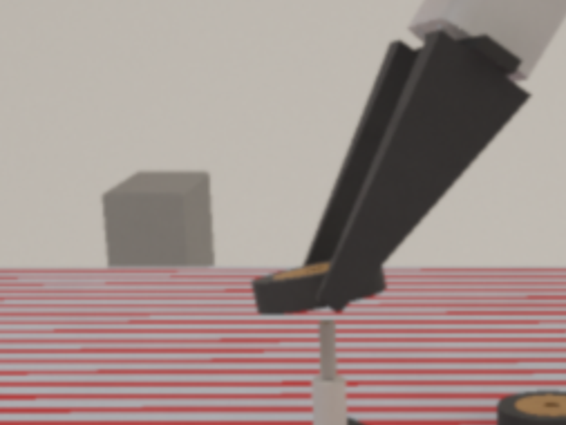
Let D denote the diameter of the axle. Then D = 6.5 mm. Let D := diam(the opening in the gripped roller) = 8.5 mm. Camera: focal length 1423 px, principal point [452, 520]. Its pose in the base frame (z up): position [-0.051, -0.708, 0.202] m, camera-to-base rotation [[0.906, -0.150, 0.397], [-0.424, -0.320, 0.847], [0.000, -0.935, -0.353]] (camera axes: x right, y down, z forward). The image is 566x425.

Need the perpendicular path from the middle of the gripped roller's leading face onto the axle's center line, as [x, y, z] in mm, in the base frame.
[1.0, -1.6, 0.0]
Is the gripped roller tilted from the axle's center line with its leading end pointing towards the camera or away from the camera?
Towards
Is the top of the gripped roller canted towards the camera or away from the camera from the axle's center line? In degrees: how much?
6° away
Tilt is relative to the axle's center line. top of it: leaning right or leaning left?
left
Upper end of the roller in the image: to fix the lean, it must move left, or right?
right
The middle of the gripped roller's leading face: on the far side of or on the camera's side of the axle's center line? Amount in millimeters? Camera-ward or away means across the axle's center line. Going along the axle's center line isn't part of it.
Can't tell exactly from this view: somewhere between 6.0 mm to the camera's side and 11.0 mm to the far side. I'd look again from closer, or from another side.
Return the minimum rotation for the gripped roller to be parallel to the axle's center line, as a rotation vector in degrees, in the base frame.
[9, 7, 0]
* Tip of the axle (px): [326, 321]
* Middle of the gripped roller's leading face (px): [322, 301]
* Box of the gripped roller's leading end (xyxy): [258, 287, 387, 316]
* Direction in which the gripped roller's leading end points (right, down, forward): [0.18, 0.95, 0.27]
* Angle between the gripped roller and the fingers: 43°
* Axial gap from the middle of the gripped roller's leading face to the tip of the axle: 7.7 mm
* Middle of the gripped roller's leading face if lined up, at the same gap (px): [326, 302]
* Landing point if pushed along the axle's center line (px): [323, 320]
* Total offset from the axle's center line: 1.8 mm
